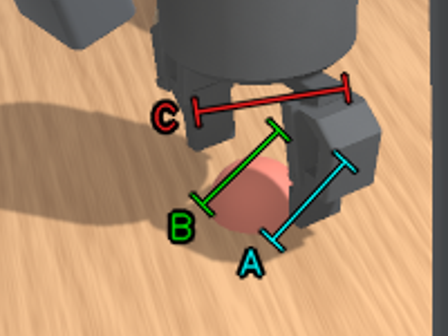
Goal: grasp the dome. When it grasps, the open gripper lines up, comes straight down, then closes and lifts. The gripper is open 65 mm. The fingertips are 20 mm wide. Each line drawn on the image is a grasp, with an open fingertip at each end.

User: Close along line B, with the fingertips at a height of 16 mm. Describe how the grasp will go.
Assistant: It slips out of the fingers as they lift.
